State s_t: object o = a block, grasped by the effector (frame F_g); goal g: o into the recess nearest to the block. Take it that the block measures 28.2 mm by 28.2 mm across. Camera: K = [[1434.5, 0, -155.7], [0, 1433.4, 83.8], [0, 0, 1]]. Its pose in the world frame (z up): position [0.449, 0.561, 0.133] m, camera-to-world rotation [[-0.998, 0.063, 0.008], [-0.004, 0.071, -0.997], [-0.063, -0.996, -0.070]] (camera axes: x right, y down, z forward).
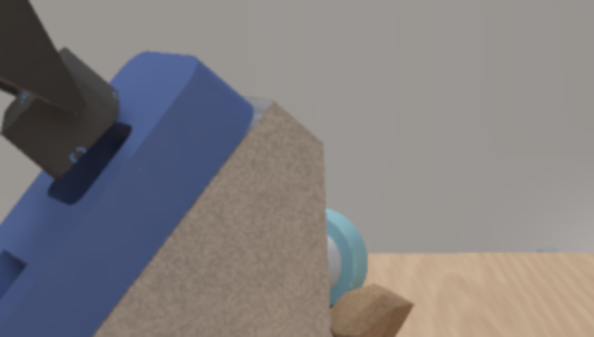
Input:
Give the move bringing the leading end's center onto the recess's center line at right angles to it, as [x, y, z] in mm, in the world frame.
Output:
[3.8, 0.3, -4.2]
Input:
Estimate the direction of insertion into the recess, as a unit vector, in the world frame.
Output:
[-0.73, -0.13, -0.67]
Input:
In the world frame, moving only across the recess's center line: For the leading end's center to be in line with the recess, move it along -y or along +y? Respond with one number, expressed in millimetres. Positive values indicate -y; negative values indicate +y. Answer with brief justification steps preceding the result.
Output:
Move down in the image ≈ 5.7 mm, along [0.68, -0.02, -0.73]
Move farther from the camera ≈ -0.4 mm, along [0.08, -0.99, 0.10]
y: 5.7 × -0.02 + -0.4 × -0.99 = 0.3 mm
Final answer: -0.3
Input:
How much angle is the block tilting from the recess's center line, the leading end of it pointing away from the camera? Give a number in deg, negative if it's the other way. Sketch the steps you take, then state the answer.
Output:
If it were straight, the block would be seen about 71° from end-on
It's seen about 78° from end-on
Its back end leans 78 - 71 = 7° farther from the camera, so its leading end points closer to the camera
Final answer: -7
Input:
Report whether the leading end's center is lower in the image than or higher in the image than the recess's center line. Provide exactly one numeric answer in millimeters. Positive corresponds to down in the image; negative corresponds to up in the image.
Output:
-5.7
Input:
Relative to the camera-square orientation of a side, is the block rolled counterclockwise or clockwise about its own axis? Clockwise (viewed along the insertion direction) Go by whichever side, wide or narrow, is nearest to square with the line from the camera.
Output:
Clockwise
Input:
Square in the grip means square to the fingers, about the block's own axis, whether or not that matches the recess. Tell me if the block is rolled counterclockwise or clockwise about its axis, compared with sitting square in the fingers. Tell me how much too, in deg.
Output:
Clockwise, 22°
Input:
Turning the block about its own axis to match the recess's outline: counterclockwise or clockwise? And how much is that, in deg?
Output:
Counterclockwise, 22°
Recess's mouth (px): (88, 161)
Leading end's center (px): (87, 135)
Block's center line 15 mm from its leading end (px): (49, 103)
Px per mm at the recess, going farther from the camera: 1.1
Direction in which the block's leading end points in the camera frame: [0.77, 0.64, 0.05]
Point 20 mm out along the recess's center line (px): (38, 120)
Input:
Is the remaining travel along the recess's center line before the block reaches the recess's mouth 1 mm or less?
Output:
No
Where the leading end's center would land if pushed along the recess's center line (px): (100, 146)
